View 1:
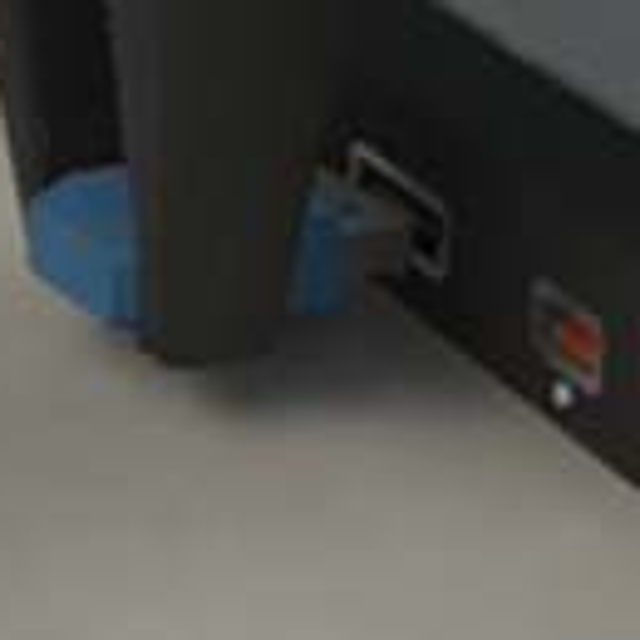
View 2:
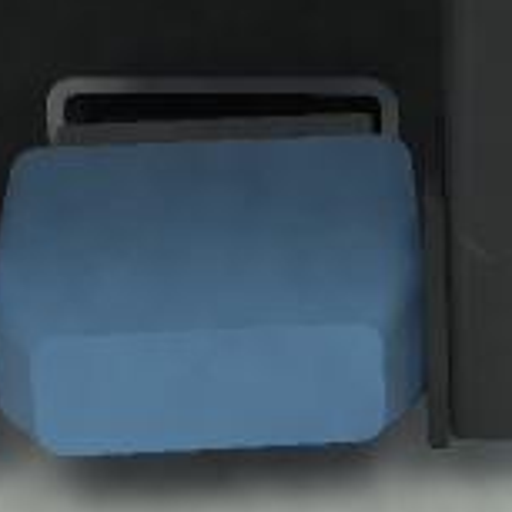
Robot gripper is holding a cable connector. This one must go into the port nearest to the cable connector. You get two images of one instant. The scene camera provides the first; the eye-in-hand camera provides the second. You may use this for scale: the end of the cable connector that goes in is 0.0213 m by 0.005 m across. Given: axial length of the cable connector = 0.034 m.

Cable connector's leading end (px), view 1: (363, 212)
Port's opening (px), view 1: (398, 210)
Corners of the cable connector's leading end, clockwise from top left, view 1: (313, 160), (416, 219), (414, 267), (312, 207)
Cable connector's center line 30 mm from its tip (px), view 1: (101, 256)
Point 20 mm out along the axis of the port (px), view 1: (217, 233)
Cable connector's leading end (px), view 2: (216, 151)
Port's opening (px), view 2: (223, 131)
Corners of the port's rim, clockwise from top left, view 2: (62, 93), (380, 93), (382, 169), (68, 169)
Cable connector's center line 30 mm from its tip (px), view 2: (210, 358)
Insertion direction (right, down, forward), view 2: [0.01, -0.44, 0.90]
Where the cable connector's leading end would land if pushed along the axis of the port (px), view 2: (222, 129)
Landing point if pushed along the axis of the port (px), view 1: (398, 208)

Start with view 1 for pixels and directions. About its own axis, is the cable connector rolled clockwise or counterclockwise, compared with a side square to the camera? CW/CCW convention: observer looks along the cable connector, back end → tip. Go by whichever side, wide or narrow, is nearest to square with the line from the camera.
Clockwise

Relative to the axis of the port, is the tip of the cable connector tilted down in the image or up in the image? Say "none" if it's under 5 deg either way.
none

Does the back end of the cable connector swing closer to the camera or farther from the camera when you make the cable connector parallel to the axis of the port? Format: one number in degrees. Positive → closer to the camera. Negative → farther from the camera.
-6

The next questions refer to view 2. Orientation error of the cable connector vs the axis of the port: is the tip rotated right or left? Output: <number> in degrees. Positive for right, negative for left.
-6

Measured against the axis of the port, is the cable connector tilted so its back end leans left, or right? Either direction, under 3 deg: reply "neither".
Right

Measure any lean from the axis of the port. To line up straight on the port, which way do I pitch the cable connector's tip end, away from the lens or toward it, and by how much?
Toward the lens, 2°

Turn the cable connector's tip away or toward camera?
toward
